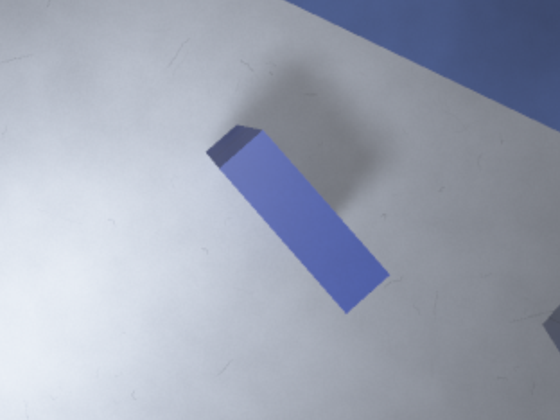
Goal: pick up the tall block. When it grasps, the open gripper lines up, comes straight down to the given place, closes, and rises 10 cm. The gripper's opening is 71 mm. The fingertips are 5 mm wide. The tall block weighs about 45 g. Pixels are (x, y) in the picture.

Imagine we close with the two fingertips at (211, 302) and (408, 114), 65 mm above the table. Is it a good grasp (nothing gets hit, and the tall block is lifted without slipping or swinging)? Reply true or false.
true
